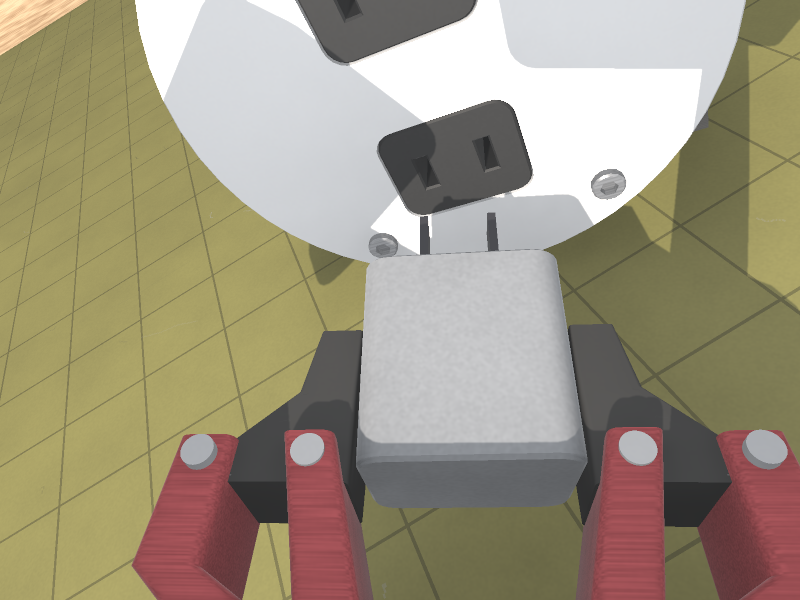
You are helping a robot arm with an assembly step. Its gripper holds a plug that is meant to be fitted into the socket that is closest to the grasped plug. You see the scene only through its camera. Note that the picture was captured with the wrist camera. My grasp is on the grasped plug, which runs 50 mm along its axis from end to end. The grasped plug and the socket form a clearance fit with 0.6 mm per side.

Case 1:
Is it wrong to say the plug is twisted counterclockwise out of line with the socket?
Yes
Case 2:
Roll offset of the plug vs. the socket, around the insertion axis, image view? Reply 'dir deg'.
cw 17
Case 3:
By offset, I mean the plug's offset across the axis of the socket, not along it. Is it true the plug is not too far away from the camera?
No
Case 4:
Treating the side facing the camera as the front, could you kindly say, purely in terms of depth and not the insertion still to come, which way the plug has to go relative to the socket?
Toward the front
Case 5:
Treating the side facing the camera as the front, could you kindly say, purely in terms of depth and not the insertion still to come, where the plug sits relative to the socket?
Behind it
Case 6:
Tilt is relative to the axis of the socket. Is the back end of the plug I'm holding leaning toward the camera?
No.
